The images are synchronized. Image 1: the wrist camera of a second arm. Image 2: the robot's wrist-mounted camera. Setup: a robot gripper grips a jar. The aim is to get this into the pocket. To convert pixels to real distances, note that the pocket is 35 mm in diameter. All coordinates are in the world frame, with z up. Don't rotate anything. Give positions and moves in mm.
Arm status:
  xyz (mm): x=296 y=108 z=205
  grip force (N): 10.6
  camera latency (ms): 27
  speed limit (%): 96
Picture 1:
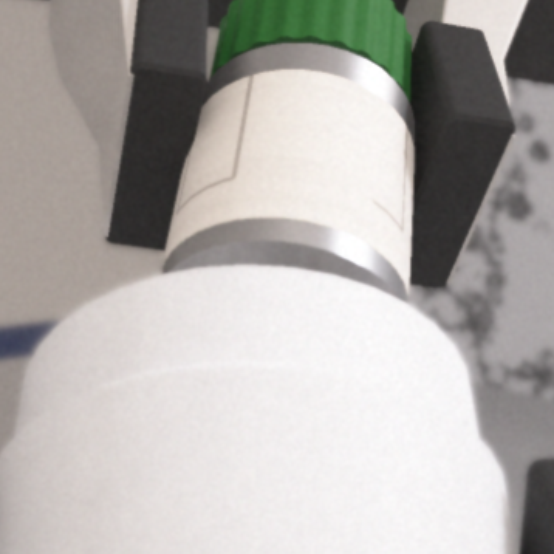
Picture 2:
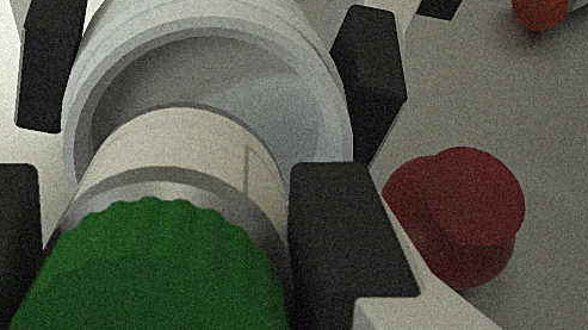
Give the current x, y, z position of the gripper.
x=296 y=108 z=205
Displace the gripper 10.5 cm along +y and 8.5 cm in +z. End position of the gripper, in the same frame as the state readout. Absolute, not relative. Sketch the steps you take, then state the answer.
Now at x=296 y=108 z=205
Move by x=0 y=105 z=85
x: 296 + 0 = 296
y: 108 + 105 = 213
z: 205 + 85 = 290
So: x=296 y=213 z=290
